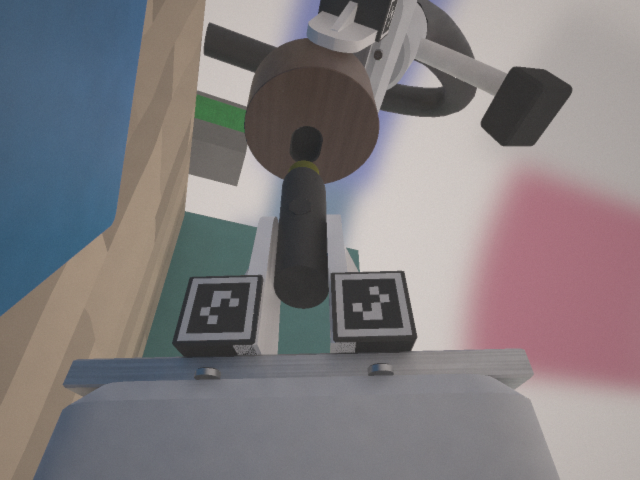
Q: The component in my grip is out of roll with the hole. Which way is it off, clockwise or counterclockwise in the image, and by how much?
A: Counterclockwise, by 12°.

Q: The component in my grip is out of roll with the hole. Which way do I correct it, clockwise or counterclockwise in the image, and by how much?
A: Clockwise, by 12°.

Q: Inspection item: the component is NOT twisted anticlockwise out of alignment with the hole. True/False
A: False

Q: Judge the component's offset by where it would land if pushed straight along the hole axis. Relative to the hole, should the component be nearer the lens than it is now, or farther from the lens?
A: Farther
